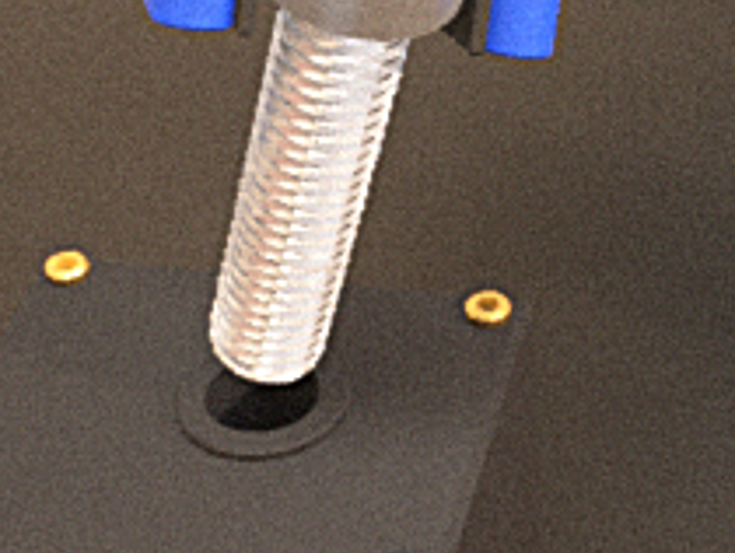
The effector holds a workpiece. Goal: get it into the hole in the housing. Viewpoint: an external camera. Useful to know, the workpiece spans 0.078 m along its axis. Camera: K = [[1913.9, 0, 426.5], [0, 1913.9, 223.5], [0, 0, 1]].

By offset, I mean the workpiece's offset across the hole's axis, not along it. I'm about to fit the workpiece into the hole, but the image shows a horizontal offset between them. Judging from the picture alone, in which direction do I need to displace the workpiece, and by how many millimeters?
Left, 1.4 mm.
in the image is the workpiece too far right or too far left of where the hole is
too far right
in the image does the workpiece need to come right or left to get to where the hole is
left
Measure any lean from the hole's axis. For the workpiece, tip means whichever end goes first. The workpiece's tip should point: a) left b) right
b
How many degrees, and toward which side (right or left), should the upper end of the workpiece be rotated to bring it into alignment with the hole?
14° to the left
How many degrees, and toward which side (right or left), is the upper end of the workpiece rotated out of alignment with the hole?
14° to the right
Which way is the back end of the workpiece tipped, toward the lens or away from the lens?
Toward the lens
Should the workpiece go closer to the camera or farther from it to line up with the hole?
Closer
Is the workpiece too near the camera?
No
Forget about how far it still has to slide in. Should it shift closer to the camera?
Yes
